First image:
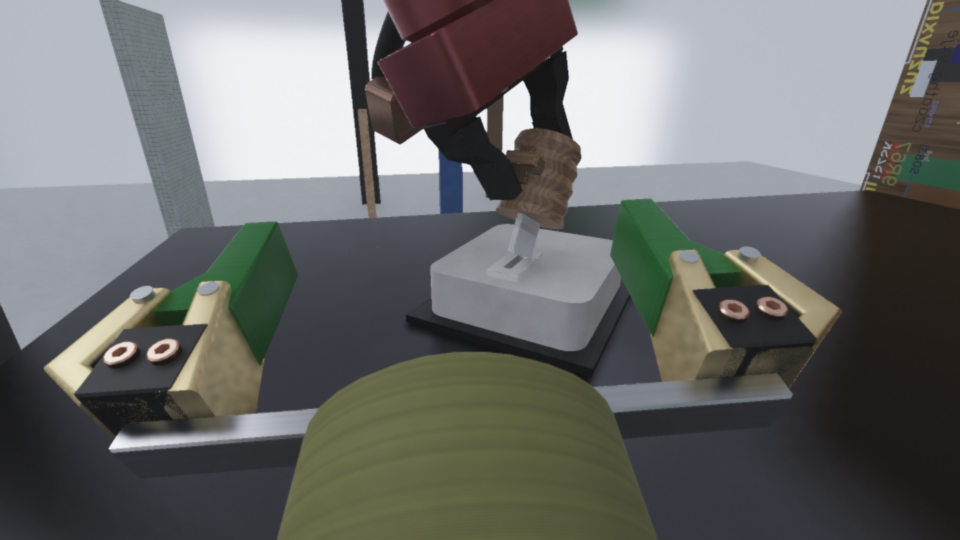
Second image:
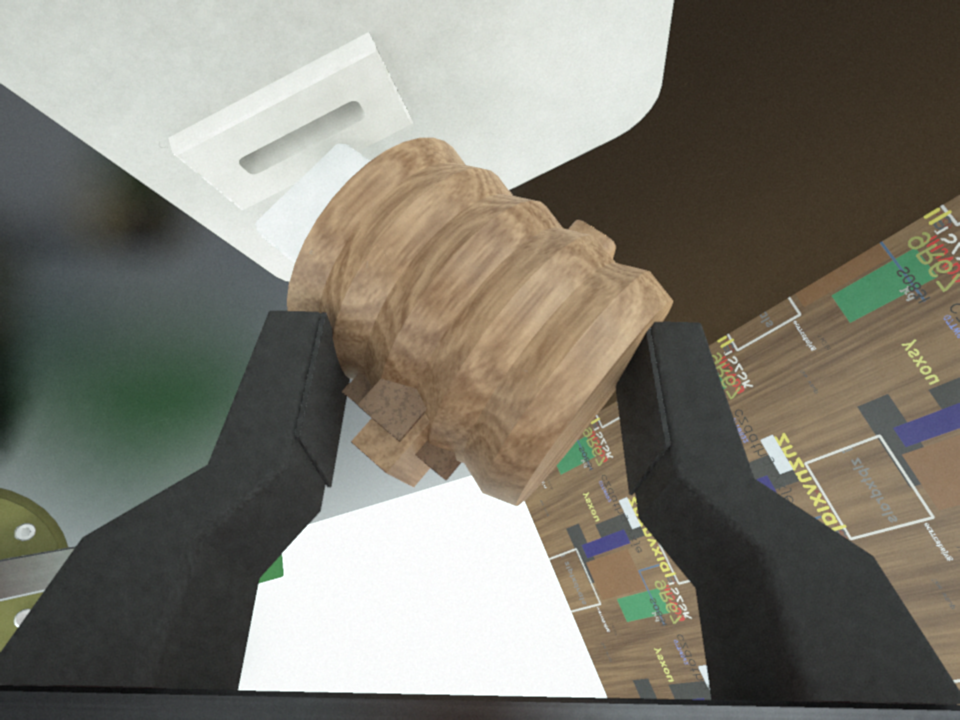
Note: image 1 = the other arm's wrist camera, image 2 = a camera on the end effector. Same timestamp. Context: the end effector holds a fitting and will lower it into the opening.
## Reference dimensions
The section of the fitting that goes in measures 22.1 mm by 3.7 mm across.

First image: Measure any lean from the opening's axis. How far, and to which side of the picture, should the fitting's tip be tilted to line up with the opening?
12° to the right
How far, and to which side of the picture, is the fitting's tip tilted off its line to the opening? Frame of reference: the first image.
12° to the left
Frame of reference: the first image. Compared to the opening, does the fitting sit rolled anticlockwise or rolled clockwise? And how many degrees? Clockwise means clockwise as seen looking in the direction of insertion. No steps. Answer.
8° clockwise
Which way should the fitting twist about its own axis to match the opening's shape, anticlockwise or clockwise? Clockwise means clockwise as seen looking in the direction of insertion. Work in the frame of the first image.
Anticlockwise
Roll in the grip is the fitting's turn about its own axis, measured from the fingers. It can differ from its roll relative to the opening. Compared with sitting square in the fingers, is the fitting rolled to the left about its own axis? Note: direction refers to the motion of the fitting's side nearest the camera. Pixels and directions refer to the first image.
No
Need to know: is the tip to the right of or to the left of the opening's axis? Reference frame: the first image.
Right
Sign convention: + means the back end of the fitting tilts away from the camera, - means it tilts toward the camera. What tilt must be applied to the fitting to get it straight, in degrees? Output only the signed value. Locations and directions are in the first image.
-25
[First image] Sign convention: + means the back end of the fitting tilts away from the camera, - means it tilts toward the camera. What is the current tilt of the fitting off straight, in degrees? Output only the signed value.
+25
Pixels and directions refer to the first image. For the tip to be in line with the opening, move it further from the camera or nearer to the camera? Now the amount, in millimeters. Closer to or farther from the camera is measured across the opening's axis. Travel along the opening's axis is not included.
5.6 mm further
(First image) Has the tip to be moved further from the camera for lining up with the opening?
Yes
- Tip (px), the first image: (519, 255)
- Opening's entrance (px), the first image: (515, 261)
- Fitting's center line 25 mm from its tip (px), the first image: (531, 210)
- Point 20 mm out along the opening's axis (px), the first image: (516, 226)
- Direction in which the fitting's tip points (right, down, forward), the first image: [-0.26, 0.97, -0.01]
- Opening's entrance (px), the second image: (302, 138)
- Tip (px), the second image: (301, 188)
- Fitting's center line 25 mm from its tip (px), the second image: (404, 264)
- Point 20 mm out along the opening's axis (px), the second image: (337, 231)
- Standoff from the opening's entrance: 5.6 mm
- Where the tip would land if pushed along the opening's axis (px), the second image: (293, 163)
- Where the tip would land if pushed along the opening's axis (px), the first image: (519, 264)
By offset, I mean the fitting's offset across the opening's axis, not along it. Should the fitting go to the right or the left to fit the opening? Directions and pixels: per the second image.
It should go to the right.
